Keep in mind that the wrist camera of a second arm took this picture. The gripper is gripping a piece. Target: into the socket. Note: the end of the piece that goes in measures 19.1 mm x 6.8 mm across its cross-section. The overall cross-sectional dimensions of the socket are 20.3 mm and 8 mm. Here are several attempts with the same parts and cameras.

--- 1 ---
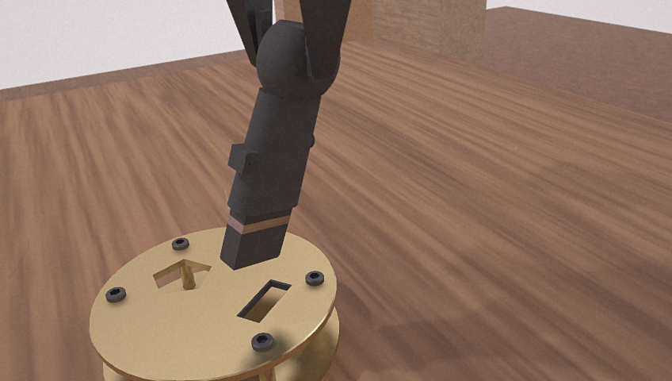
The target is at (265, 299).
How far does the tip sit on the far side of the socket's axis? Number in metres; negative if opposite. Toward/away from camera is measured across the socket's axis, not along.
-0.003
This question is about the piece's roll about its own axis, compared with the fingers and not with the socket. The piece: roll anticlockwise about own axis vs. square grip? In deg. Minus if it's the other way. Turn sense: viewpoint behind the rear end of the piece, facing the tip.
0
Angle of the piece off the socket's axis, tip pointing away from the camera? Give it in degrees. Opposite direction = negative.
-1
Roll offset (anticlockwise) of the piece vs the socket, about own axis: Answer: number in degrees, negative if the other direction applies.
-16
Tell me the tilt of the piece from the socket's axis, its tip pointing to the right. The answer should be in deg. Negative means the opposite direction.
-19
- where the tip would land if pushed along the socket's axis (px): (257, 307)

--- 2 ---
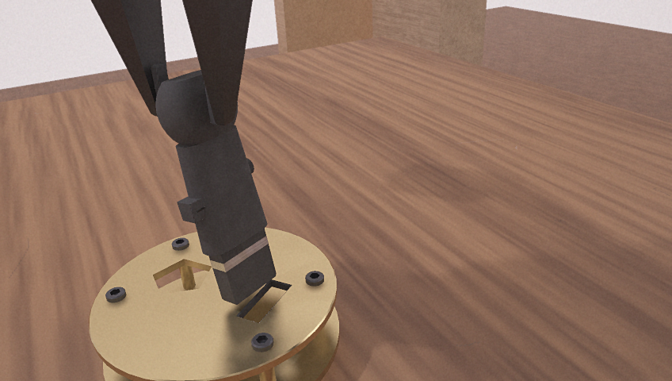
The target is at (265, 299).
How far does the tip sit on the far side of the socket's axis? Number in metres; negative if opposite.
+0.003
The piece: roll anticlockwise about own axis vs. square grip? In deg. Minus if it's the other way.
-12
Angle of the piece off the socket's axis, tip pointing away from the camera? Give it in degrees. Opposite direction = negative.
-7
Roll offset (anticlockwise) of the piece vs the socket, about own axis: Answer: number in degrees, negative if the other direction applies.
-12
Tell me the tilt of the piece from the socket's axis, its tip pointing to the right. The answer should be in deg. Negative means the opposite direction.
+7
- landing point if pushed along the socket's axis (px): (251, 296)

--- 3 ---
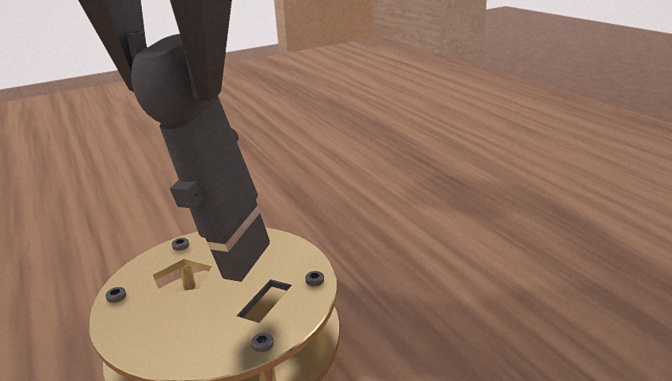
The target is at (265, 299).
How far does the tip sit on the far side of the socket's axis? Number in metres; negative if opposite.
+0.001
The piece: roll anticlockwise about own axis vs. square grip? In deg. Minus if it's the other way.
0
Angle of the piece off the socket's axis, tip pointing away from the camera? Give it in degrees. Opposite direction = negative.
+4
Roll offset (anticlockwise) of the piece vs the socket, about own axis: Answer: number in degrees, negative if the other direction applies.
+1
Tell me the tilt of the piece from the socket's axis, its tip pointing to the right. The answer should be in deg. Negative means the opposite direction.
+10
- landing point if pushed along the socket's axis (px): (253, 300)

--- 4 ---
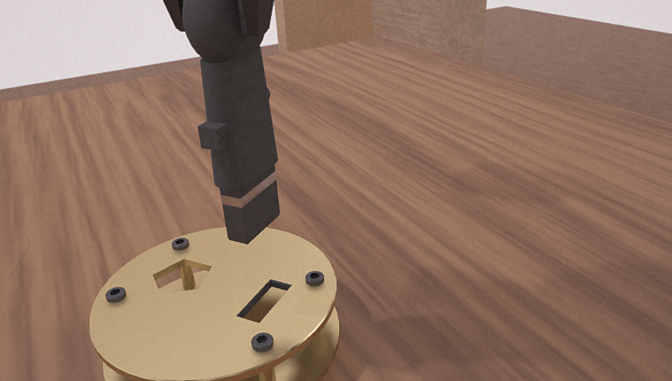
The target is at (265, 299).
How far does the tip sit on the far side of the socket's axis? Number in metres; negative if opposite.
0.000
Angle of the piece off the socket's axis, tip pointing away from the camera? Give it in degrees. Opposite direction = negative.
0
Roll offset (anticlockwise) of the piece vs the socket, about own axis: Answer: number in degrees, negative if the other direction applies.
0
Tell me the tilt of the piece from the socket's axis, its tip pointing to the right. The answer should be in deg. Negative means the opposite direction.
0
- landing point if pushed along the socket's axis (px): (265, 299)

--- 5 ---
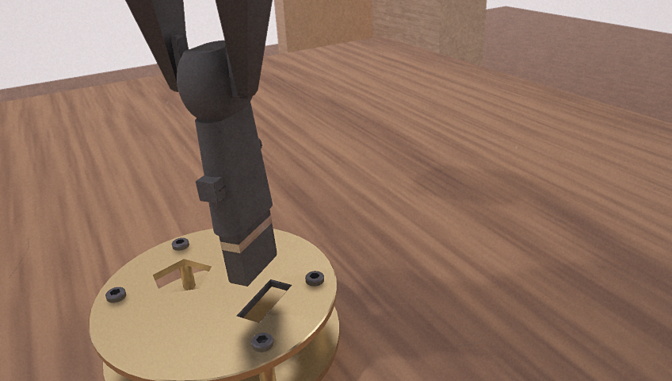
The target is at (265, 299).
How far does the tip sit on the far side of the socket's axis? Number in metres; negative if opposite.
+0.002
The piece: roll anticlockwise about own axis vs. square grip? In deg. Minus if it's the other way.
0
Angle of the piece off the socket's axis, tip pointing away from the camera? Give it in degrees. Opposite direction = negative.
-2
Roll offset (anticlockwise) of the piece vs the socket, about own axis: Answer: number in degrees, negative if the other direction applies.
+1
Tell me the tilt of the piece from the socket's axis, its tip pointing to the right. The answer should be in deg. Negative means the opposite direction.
+2
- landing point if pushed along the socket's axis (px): (258, 296)

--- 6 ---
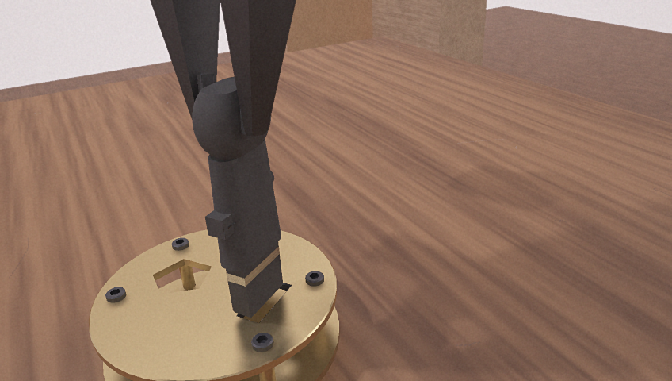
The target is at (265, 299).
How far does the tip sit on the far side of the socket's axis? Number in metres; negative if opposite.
-0.001
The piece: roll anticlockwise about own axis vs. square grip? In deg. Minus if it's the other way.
+14
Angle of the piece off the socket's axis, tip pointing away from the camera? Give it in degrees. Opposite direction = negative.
0
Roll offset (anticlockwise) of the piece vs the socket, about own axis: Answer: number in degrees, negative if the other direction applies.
-2
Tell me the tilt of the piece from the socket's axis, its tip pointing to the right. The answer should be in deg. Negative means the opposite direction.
0
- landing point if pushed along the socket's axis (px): (259, 303)

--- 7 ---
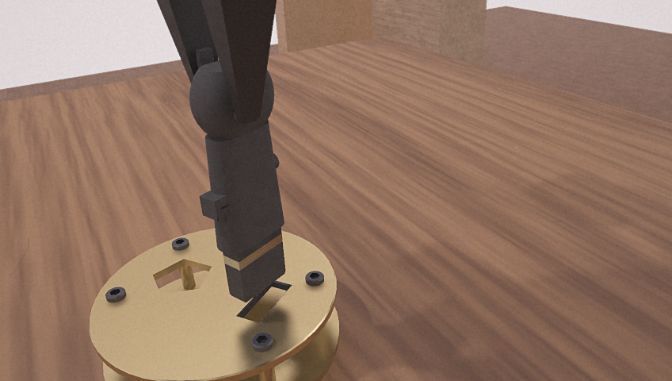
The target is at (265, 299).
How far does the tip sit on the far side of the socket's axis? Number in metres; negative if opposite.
-0.002
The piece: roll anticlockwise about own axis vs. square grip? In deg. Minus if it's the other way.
+16
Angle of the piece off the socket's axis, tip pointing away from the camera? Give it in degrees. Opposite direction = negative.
0
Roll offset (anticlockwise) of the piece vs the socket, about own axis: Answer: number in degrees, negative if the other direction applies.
-11
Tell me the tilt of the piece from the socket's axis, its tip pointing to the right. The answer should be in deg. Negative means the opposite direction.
0
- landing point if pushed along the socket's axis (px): (261, 303)

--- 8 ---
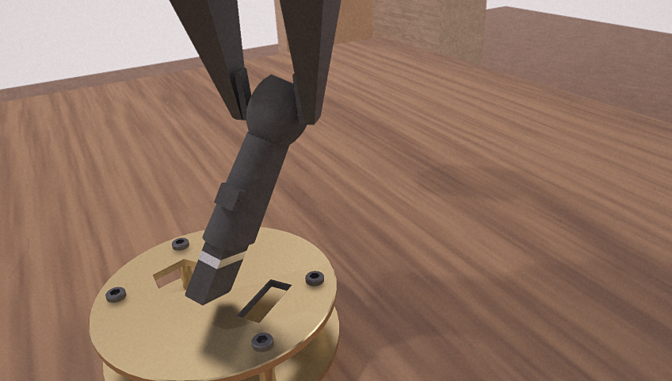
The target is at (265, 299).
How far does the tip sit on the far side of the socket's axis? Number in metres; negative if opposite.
0.000
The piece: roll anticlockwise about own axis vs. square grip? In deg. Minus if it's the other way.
+4
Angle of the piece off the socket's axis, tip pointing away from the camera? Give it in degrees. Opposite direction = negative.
-11
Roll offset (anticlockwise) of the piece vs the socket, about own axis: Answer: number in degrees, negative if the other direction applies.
+6
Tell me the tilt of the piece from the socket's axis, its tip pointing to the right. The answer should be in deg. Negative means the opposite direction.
-29
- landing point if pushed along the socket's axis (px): (211, 311)
